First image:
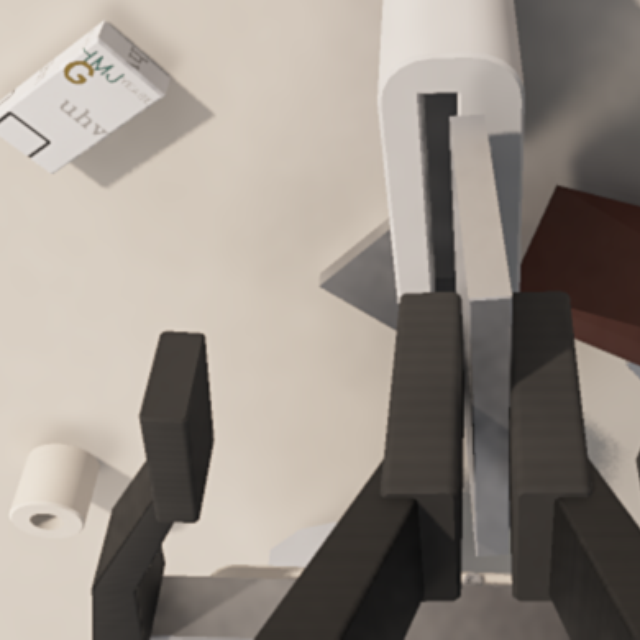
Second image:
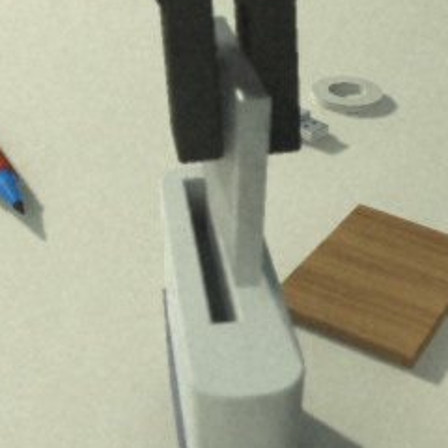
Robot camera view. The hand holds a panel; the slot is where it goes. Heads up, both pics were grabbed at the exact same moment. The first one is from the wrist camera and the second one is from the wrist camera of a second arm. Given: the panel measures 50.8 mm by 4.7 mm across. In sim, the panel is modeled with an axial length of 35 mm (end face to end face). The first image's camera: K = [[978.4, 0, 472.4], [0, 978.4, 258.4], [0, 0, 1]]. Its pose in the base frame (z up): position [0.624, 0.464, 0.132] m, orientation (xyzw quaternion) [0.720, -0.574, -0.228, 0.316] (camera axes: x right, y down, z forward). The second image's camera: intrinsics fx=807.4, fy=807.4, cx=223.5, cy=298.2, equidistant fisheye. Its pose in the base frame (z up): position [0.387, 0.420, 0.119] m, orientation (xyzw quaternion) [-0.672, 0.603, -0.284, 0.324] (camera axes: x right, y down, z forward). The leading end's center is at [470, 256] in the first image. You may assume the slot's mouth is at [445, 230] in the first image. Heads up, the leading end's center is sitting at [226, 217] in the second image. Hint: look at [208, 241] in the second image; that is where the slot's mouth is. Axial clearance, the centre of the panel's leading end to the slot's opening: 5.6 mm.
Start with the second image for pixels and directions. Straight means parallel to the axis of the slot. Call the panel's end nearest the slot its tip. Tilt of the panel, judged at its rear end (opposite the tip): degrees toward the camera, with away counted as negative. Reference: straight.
-4.1°
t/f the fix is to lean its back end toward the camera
true
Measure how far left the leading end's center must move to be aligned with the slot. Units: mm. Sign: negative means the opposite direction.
3.7
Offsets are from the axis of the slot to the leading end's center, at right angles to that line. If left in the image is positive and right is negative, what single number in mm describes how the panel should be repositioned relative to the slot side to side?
+3.7 mm
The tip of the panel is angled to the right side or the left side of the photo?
It is angled to the left side.
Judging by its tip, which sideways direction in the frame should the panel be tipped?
Right
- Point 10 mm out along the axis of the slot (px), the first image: [446, 278]
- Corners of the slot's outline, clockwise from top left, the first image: [419, 95], [457, 94], [465, 336], [435, 337]
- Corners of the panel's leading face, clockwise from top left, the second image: [200, 164], [220, 163], [260, 286], [234, 288]
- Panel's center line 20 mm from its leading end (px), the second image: [229, 125]
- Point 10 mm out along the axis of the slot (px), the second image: [207, 199]
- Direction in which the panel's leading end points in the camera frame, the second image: [-0.02, 0.82, 0.57]
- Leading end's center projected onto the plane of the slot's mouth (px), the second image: [226, 240]
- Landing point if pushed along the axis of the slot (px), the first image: [469, 230]
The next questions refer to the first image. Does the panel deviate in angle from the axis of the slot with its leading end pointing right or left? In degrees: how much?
2.4 deg left
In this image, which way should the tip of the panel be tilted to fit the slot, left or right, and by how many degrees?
Right, 2.4 degrees
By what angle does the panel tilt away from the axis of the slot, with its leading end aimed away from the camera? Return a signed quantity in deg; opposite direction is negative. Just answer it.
3.8
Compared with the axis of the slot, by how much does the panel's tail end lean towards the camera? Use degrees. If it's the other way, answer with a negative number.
3.8
